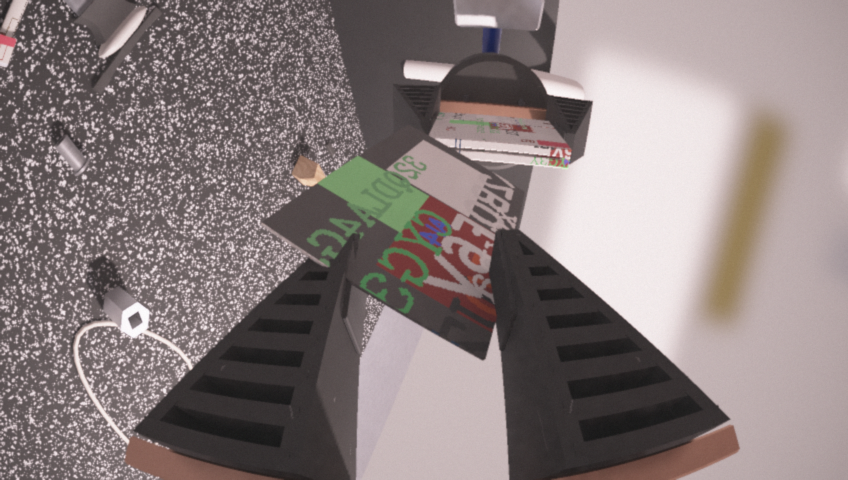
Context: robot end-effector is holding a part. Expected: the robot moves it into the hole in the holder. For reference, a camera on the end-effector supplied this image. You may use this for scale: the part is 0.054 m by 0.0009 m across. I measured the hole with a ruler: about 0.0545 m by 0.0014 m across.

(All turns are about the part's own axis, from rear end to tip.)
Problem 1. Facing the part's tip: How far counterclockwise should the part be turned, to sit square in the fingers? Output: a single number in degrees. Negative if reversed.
-26

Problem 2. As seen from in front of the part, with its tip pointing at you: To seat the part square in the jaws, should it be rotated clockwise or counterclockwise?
Clockwise

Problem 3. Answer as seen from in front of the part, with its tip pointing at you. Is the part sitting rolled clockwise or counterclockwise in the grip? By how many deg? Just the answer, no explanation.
Counterclockwise, 26°

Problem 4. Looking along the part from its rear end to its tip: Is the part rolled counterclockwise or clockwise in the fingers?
Clockwise
